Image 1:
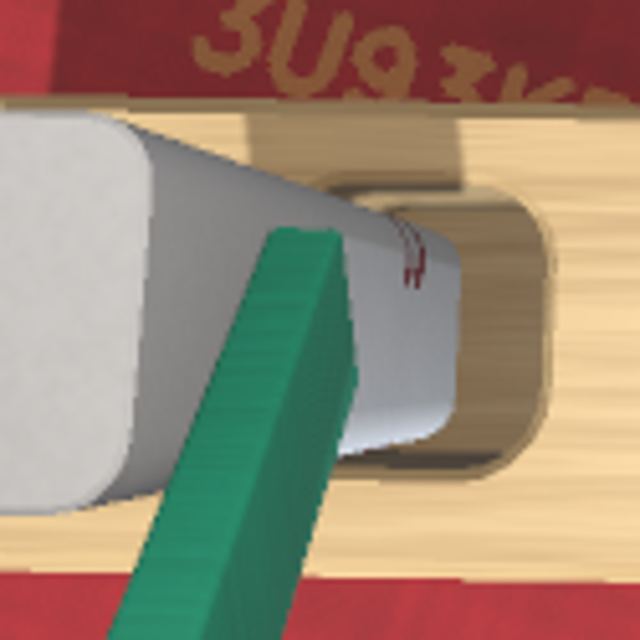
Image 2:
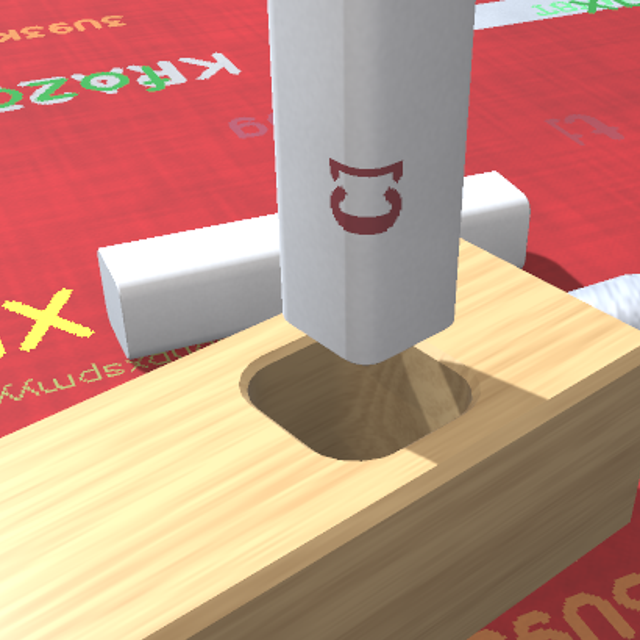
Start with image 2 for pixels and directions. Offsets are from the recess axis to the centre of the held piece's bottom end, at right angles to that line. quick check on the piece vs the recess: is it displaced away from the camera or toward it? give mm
away from the camera, 2.2 mm
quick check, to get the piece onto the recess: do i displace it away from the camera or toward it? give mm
toward the camera, 2.2 mm
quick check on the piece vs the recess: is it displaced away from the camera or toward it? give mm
away from the camera, 2.2 mm
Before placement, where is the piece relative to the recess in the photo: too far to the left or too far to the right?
It's too far to the right.
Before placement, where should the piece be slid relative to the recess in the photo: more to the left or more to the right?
It should be slid more to the left.
